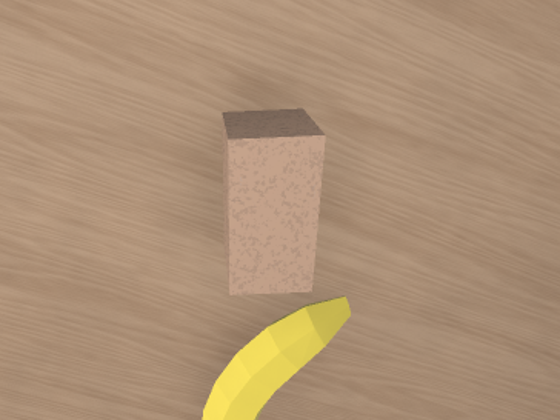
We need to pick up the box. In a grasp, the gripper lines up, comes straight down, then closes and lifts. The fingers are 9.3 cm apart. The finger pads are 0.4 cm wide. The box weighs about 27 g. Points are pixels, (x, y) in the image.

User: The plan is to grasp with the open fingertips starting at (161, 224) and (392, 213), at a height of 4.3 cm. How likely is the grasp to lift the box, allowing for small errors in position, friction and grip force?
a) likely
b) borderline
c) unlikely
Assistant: b
